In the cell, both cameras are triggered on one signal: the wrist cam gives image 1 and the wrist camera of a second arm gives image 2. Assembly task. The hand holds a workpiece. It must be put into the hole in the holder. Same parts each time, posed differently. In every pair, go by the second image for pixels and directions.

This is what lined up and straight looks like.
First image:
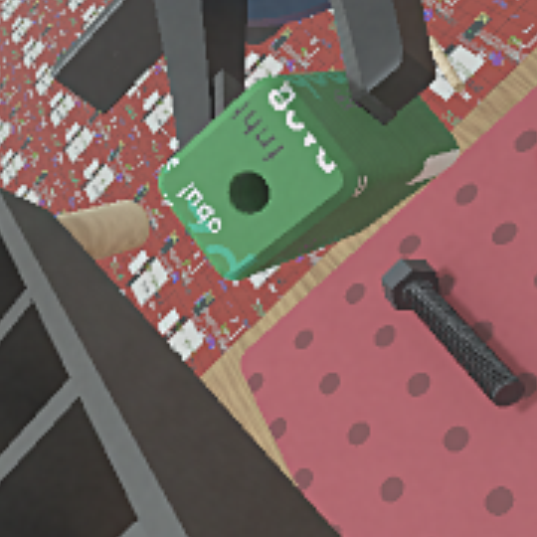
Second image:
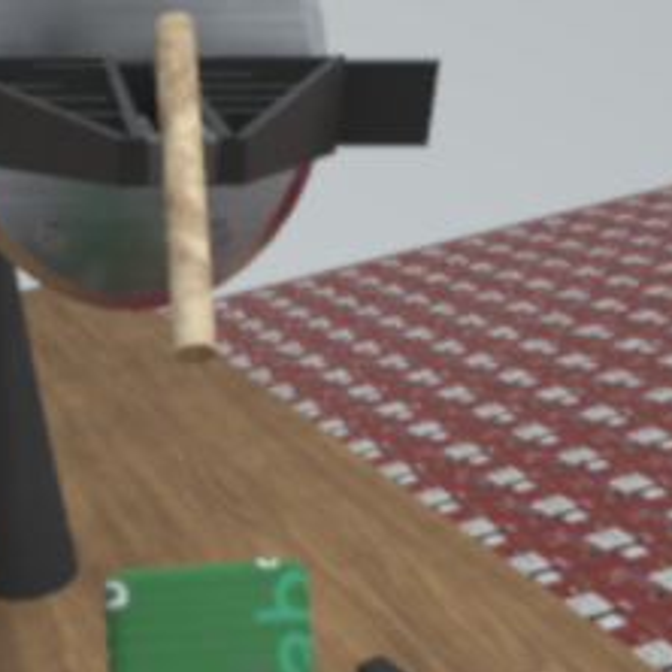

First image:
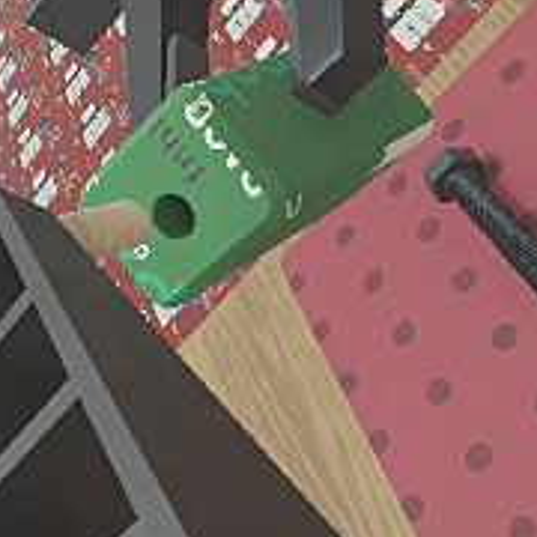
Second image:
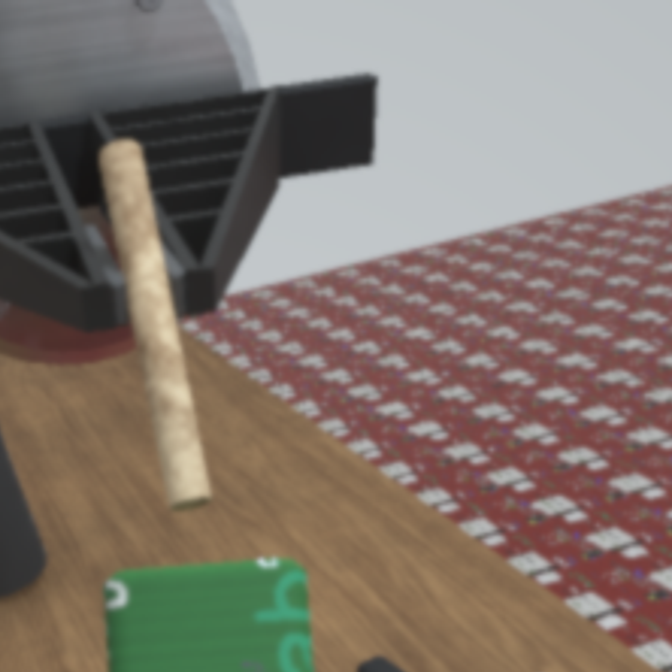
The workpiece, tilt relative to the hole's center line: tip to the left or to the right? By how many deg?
Right, 8 degrees
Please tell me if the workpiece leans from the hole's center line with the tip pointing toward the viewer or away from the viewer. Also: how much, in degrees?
Away, 4 degrees
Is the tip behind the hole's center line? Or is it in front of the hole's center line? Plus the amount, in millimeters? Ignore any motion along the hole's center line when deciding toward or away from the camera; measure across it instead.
In front, 1.0 mm

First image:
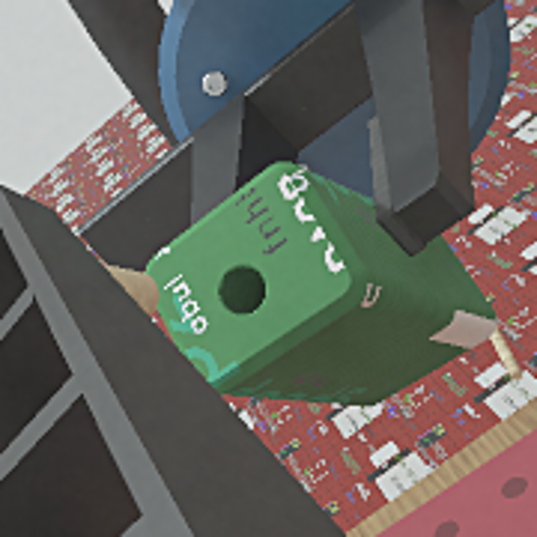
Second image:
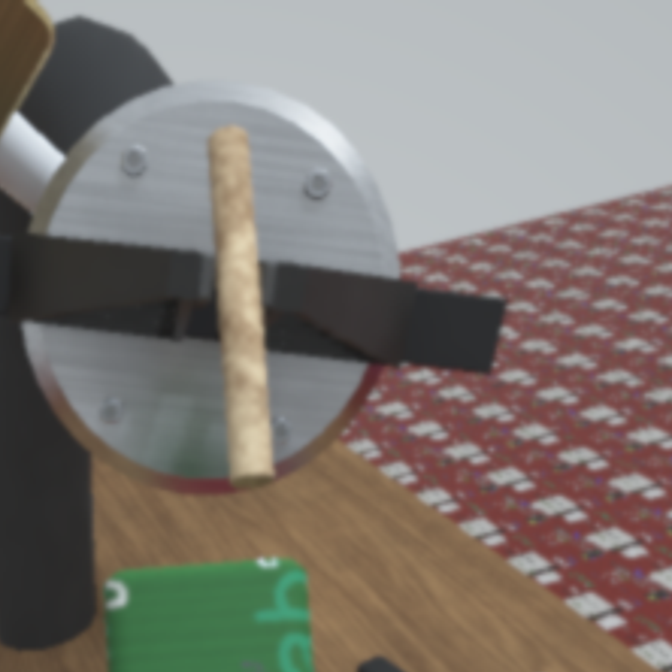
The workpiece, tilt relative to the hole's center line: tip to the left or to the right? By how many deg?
0 degrees
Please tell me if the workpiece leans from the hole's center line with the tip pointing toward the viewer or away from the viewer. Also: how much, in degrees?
0 degrees
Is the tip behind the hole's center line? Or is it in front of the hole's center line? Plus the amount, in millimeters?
In front, 1.1 mm
